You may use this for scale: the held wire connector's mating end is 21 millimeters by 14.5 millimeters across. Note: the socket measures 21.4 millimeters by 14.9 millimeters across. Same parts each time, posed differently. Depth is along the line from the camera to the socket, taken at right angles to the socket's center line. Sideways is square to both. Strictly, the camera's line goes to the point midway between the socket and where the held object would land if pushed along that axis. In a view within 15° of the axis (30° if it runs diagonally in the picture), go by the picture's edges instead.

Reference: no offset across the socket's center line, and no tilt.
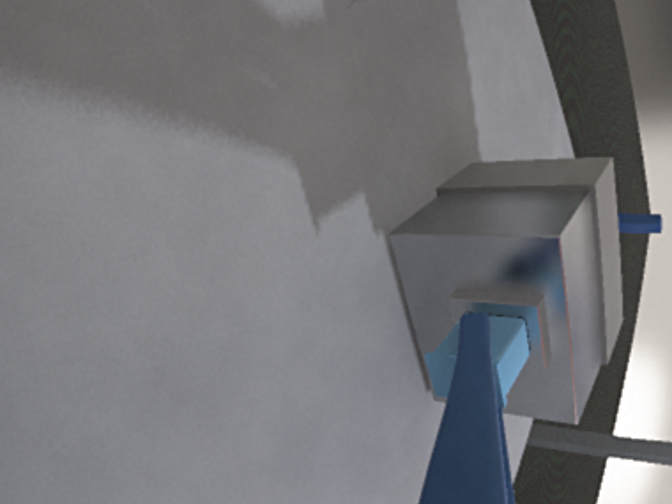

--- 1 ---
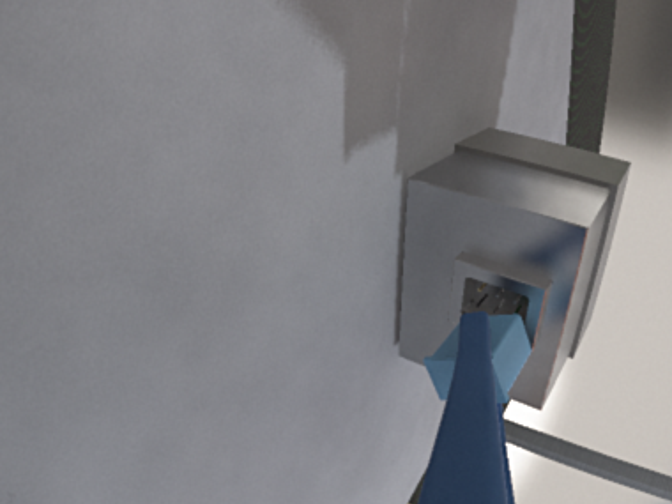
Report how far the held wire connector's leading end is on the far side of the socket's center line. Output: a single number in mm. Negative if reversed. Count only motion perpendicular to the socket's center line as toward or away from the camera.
7
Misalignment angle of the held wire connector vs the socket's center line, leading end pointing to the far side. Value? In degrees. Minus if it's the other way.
-3
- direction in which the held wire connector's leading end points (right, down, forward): [0.43, -0.45, 0.78]

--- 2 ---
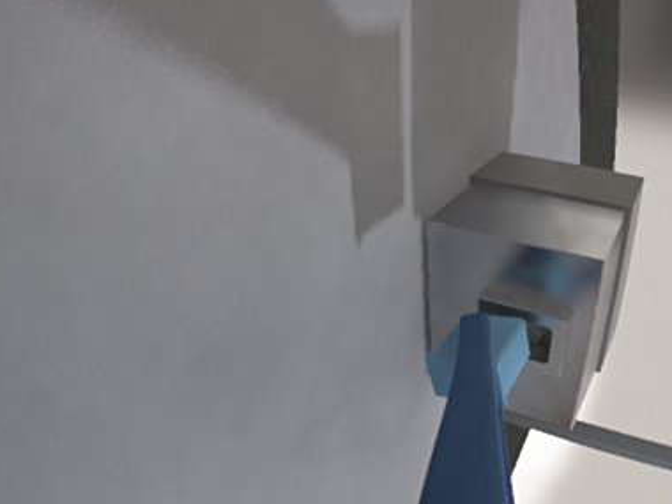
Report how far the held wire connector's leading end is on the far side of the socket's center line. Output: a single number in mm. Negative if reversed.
-1
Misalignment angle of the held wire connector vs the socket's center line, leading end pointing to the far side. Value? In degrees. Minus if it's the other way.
0
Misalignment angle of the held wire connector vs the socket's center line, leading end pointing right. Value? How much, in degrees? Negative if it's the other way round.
0
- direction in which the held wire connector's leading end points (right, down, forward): [0.43, -0.45, 0.78]

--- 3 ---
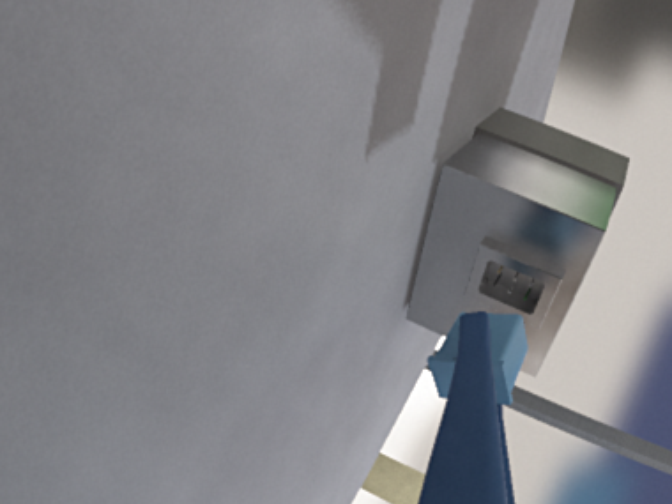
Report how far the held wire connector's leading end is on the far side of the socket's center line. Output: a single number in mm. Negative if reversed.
1
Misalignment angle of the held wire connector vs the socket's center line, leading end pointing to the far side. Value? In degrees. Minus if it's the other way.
-1
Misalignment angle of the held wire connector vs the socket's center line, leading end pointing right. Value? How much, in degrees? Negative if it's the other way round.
-1
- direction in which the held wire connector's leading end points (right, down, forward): [0.34, -0.51, 0.79]
